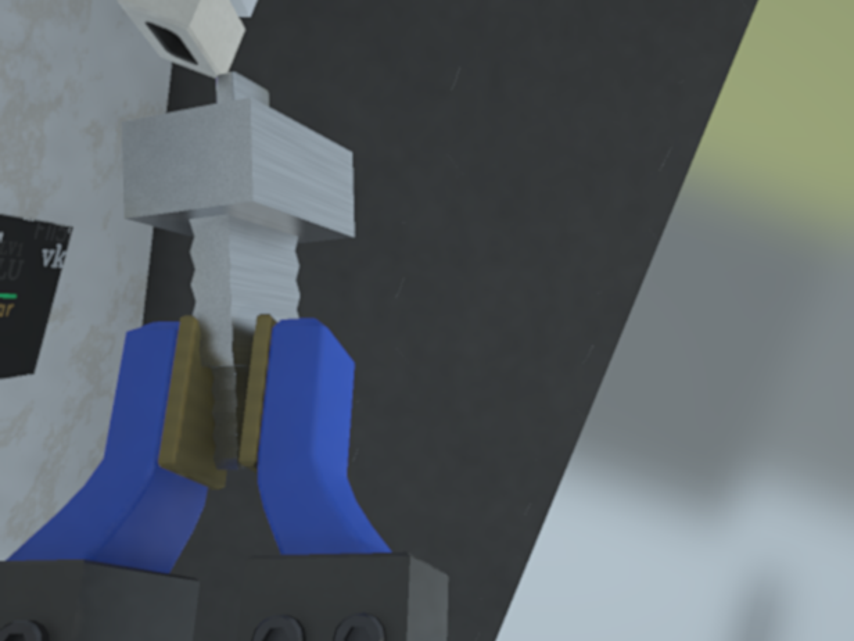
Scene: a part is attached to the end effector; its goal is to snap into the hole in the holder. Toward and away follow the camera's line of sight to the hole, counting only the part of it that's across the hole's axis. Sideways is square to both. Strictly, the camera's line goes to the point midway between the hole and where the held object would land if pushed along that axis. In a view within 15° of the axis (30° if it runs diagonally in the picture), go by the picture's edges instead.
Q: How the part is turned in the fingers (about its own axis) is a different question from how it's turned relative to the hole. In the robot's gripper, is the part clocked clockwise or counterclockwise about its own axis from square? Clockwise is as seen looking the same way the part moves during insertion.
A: Counterclockwise

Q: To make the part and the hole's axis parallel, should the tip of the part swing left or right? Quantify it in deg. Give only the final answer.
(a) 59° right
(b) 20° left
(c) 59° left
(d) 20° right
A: d

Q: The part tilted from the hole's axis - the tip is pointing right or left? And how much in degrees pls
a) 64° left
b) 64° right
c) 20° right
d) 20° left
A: d

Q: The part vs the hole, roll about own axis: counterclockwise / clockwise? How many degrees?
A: 25° counterclockwise

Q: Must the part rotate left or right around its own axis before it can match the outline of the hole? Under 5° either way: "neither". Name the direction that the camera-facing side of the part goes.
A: Right

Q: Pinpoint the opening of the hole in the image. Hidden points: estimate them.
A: (172, 44)

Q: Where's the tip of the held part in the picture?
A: (243, 83)

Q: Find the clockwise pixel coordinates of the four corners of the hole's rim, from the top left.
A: (144, 20), (175, 32), (198, 65), (169, 54)

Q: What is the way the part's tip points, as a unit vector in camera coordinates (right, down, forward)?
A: [-0.02, -1.00, 0.00]

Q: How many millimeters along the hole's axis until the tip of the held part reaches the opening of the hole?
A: 1 mm

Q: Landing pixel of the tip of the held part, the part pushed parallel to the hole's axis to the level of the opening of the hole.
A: (246, 75)

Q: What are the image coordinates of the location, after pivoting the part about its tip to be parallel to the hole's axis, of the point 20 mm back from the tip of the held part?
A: (186, 222)
